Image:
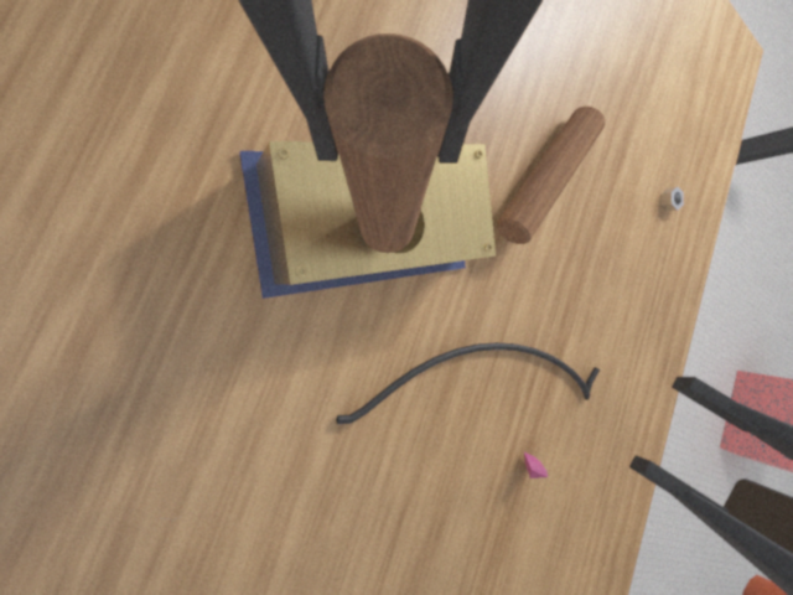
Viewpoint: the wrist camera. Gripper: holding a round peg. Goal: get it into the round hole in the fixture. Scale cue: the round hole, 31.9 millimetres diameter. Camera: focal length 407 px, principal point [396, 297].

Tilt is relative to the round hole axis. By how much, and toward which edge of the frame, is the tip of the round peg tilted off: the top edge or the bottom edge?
13° toward the bottom edge

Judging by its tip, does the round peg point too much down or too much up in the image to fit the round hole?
down

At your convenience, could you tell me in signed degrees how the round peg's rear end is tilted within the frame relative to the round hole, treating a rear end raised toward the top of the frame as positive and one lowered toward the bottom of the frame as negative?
+13°

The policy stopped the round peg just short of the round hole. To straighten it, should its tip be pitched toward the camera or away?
Its tip should be pitched toward the camera.

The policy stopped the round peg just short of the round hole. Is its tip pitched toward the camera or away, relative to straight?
Its tip is pitched away from the camera.

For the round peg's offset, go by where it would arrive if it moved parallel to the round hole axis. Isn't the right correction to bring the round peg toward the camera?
No

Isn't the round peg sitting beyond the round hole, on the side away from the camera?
No

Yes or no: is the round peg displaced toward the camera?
Yes
